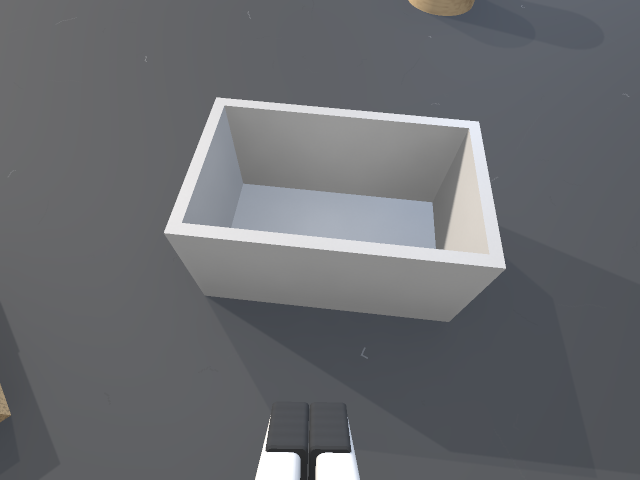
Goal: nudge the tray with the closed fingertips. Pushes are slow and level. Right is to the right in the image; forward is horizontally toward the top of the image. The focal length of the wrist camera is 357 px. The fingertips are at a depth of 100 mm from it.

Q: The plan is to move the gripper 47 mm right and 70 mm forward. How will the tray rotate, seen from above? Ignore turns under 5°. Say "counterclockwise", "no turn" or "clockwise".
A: counterclockwise
